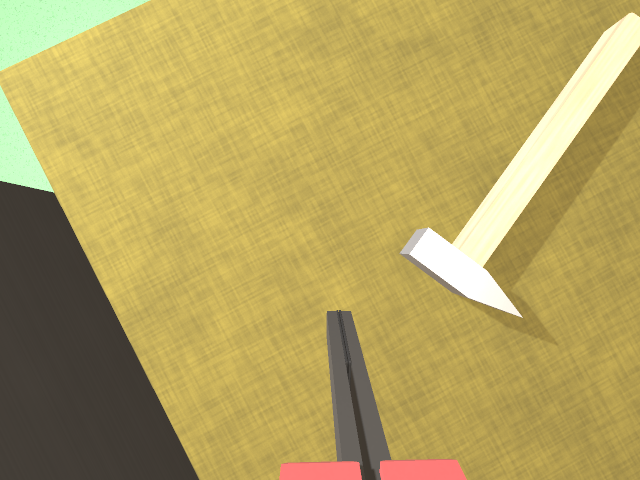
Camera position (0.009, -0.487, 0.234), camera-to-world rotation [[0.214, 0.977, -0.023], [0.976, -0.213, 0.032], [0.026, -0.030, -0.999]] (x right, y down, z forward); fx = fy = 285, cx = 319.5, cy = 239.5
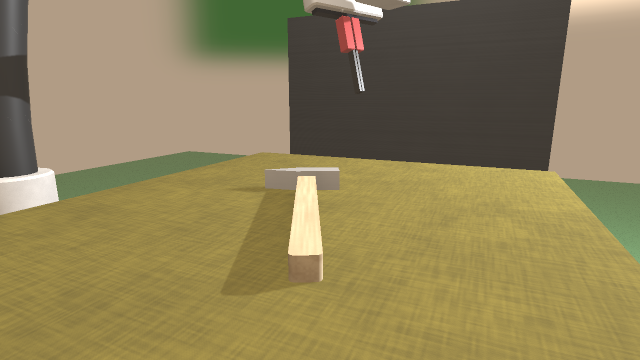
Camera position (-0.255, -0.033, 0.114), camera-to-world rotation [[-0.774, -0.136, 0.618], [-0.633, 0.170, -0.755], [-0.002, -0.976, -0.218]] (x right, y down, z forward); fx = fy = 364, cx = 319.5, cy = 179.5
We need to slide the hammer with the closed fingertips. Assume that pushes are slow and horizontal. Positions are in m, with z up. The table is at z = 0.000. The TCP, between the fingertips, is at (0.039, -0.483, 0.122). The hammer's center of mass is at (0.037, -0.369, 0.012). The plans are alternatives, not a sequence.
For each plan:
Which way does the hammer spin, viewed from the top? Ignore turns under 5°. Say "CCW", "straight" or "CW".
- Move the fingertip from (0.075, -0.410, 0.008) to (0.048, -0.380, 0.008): straight
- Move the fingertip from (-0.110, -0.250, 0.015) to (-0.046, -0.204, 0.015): CW
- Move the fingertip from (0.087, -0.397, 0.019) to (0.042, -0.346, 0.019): CCW
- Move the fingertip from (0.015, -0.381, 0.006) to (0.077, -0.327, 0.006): CW
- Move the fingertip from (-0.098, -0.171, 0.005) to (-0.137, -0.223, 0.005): CCW
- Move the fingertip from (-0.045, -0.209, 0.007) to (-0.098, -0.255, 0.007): CCW
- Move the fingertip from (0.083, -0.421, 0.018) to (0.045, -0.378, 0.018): straight
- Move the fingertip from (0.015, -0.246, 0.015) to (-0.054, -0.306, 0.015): CCW
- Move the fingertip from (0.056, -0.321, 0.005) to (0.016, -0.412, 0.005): CCW
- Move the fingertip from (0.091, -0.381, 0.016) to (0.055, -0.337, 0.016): CCW
